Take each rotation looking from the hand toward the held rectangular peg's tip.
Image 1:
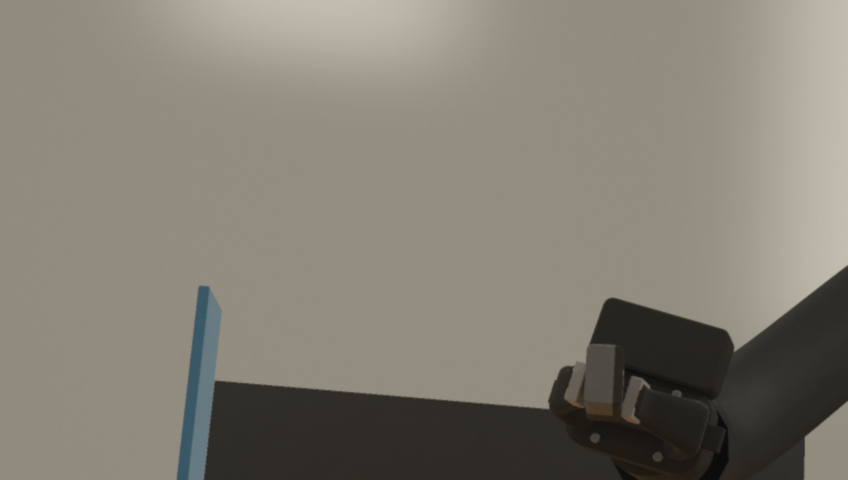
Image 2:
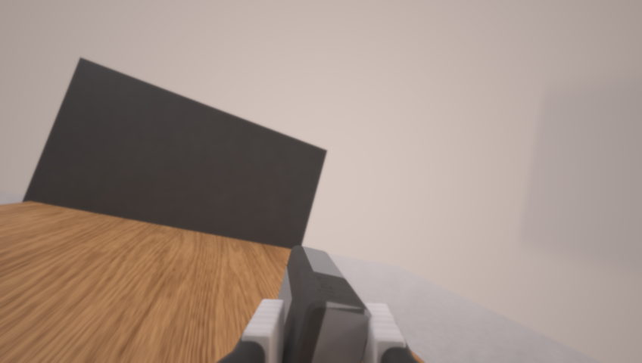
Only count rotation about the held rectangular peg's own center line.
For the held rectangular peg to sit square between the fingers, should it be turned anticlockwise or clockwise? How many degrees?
14.6° anticlockwise

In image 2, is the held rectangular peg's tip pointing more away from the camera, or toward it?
away
